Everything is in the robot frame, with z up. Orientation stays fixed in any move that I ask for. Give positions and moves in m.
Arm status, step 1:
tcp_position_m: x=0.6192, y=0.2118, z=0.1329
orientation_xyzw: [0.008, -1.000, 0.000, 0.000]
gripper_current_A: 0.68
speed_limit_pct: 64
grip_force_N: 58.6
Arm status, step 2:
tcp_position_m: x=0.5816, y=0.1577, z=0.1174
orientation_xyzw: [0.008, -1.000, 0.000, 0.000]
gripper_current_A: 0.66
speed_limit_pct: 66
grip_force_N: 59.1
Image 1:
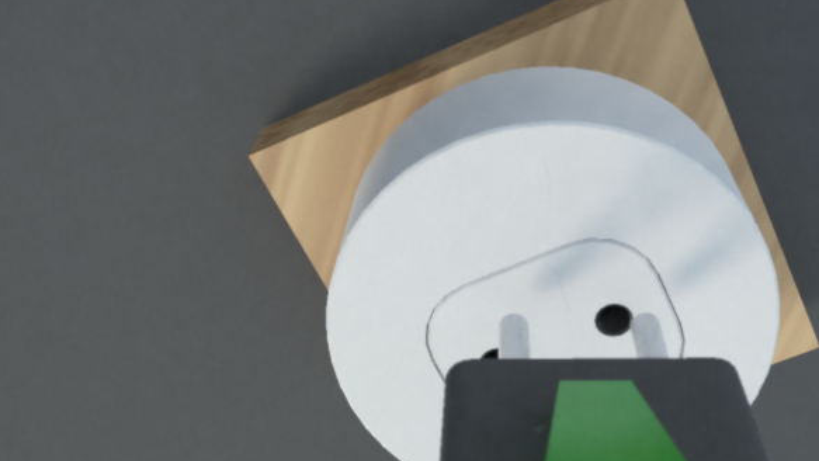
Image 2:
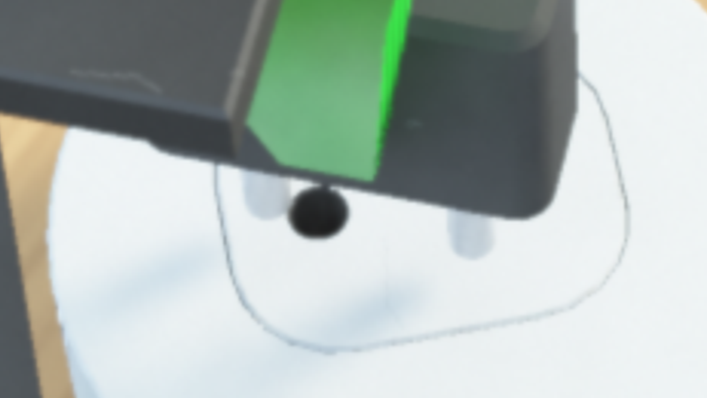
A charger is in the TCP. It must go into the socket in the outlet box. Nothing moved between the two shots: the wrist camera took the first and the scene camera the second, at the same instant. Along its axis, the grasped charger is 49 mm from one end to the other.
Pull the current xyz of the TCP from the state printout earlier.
x=0.5816, y=0.1577, z=0.1174
